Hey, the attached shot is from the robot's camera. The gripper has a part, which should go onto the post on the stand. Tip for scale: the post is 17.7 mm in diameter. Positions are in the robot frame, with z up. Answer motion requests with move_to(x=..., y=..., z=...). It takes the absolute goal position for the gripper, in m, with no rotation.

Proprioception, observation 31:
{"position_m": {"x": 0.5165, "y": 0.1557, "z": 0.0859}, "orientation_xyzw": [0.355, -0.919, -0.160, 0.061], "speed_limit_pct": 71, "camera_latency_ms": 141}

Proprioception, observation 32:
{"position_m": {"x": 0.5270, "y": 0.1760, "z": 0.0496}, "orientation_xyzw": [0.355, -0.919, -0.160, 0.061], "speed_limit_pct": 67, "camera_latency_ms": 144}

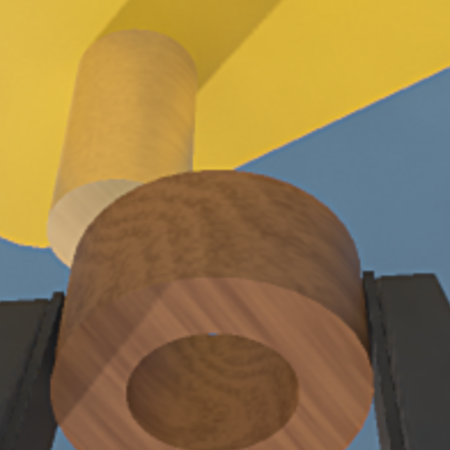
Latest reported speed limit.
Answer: 67%

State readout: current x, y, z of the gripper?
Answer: {"x": 0.5270, "y": 0.1760, "z": 0.0496}

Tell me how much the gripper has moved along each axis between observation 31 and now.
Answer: {"x": 0.0105, "y": 0.0203, "z": -0.0363}

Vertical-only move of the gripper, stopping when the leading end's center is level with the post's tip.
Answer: move_to(x=0.5270, y=0.1760, z=0.0421)
